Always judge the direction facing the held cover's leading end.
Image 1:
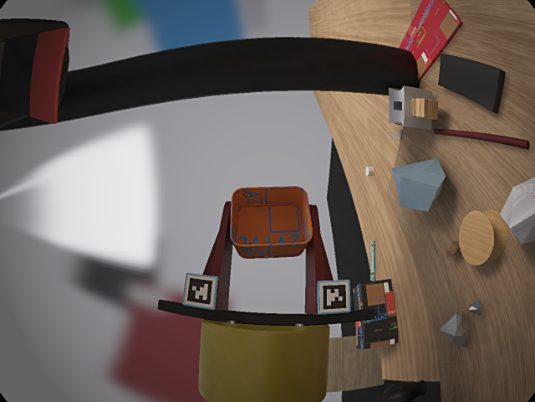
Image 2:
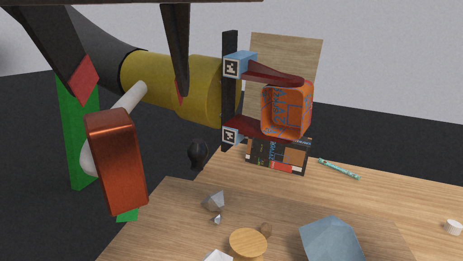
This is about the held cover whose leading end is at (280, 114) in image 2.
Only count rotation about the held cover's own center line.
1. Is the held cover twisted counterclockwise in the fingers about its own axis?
Yes
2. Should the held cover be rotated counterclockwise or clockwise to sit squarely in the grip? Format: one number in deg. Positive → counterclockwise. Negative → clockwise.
-4.8
